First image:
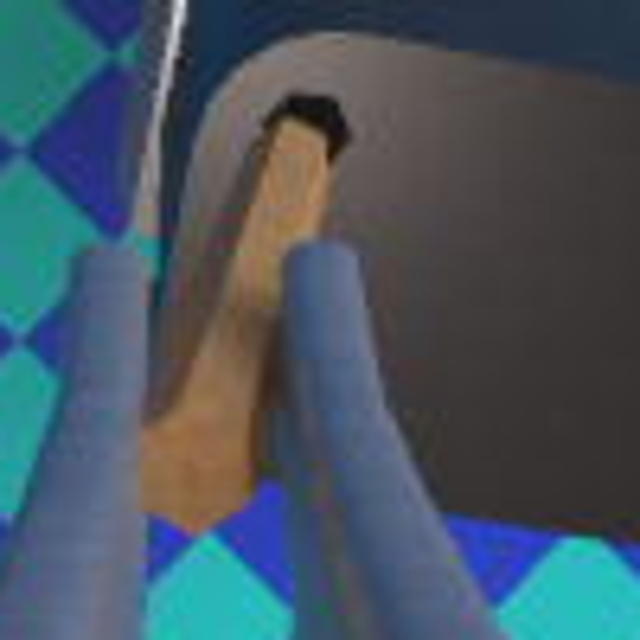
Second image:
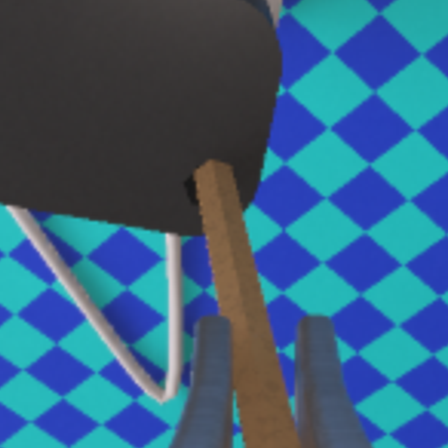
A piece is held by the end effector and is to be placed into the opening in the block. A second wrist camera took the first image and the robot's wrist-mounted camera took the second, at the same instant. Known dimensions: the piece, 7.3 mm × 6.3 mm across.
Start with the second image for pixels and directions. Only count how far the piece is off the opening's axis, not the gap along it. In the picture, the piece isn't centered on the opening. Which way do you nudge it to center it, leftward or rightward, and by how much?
Leftward, 1.3 mm
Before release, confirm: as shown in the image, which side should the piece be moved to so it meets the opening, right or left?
Left
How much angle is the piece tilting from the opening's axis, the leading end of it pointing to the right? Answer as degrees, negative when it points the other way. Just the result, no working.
-7.2
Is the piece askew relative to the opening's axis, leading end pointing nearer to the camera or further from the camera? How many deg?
11.9° nearer
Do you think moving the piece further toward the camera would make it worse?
Yes
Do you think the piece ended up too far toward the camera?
Yes
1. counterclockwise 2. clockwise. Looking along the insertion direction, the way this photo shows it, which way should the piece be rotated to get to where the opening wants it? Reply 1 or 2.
1
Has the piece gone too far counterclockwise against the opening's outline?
No
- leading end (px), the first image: (289, 158)
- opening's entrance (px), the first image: (306, 131)
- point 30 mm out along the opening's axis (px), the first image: (326, 305)
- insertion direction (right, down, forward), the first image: [0.00, -0.26, 0.96]
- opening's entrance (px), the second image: (205, 187)
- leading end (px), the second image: (213, 177)
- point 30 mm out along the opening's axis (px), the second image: (202, 248)
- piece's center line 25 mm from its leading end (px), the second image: (230, 256)
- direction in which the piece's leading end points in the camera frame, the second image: [-0.13, -0.41, 0.90]
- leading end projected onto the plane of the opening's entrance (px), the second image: (213, 175)
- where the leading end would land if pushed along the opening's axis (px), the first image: (289, 154)
